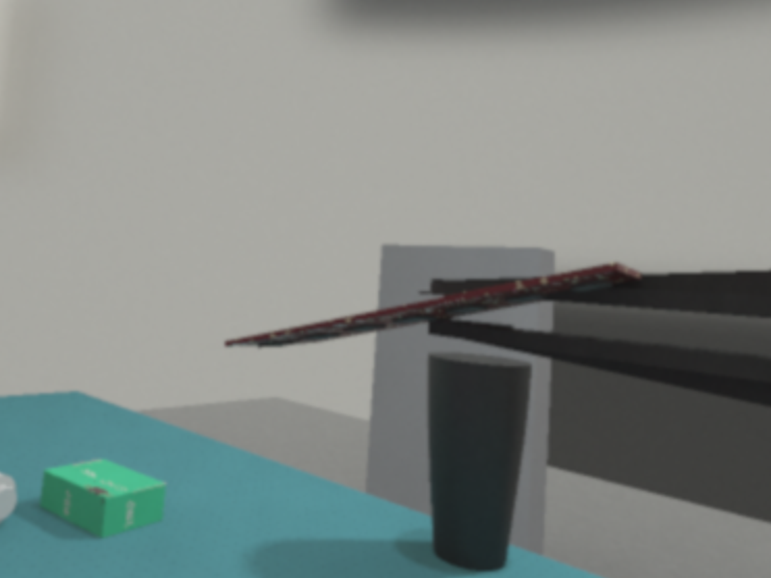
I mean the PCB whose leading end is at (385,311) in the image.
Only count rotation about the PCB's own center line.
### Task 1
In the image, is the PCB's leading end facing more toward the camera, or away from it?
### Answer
toward
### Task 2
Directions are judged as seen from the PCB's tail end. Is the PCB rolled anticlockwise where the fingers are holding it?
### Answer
no
